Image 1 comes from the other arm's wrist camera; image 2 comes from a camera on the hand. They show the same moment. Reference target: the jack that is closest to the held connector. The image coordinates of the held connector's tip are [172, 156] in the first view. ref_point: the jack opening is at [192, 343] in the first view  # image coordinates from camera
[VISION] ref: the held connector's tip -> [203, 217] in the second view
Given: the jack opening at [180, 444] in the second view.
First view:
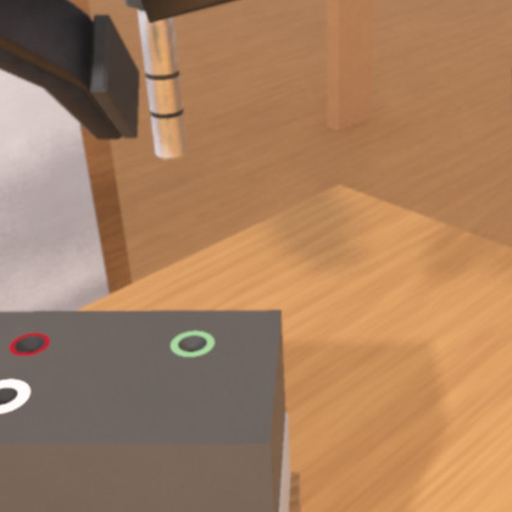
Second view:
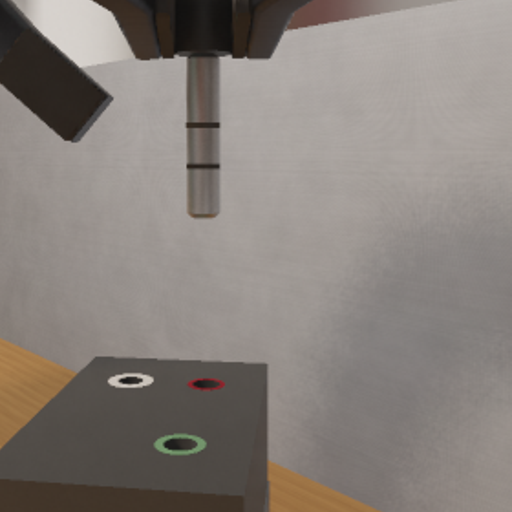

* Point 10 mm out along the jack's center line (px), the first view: [188, 306]
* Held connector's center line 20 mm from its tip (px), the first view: [160, 56]
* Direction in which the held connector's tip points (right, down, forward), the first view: [0.02, 0.85, 0.53]
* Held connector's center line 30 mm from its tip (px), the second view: [203, 54]
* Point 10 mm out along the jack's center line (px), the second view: [180, 392]
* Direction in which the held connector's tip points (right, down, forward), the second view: [0.00, 1.00, 0.07]
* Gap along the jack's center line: 43.2 mm
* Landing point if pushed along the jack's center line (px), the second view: [203, 444]
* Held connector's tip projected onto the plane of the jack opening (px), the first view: [192, 332]
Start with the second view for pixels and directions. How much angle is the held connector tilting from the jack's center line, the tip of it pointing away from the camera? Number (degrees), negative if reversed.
0
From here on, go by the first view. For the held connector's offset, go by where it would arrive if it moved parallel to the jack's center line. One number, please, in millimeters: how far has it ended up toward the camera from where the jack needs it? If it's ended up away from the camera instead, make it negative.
-4.4 mm
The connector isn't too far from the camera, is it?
Yes, it is.
